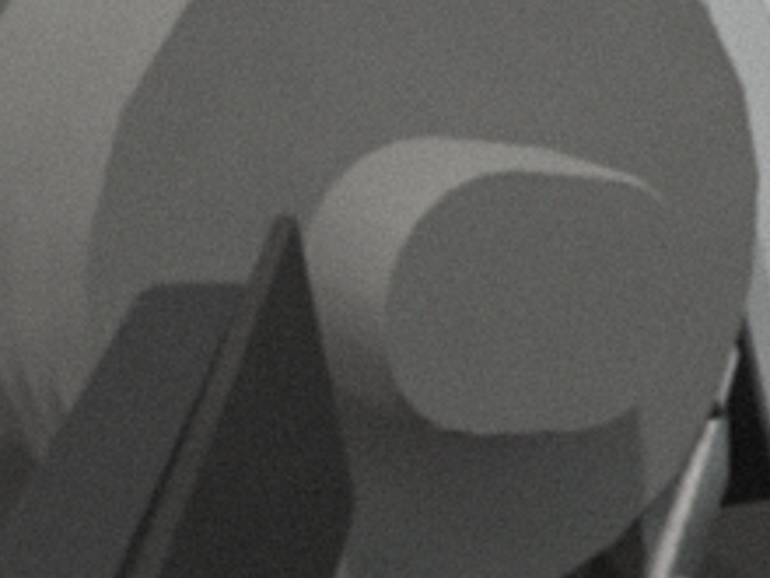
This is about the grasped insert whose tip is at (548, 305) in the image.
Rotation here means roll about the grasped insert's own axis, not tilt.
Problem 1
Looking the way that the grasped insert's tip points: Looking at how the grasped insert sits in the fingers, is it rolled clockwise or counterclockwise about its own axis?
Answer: counterclockwise
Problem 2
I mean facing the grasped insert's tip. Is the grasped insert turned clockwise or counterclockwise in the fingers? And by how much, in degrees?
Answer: 23° clockwise
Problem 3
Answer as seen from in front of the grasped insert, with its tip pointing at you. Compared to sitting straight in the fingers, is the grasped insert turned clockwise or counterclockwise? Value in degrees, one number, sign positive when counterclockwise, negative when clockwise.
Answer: -23
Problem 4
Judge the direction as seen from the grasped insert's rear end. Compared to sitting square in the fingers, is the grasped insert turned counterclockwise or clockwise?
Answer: counterclockwise
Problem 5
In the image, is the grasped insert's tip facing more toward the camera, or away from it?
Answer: toward
